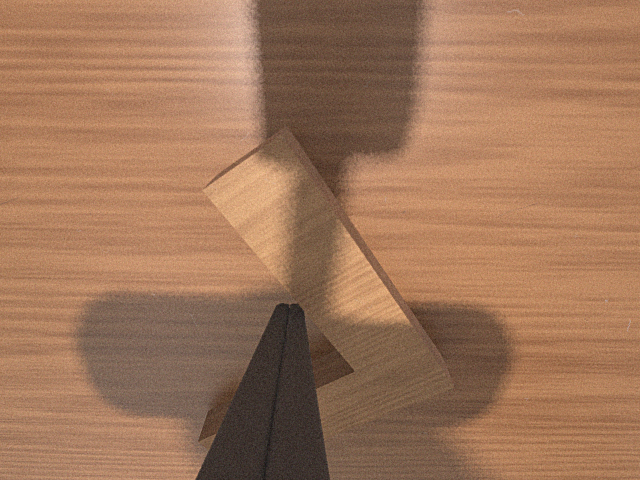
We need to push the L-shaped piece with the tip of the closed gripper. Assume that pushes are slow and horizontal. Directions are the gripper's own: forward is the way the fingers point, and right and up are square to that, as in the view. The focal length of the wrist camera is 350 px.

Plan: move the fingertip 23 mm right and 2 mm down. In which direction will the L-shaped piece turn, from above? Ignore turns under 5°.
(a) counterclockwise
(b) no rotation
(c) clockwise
c

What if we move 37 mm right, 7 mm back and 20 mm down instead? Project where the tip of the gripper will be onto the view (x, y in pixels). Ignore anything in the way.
(384, 364)

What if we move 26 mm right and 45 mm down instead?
(349, 391)

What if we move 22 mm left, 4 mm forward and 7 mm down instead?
(234, 314)

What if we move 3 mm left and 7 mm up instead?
(282, 292)
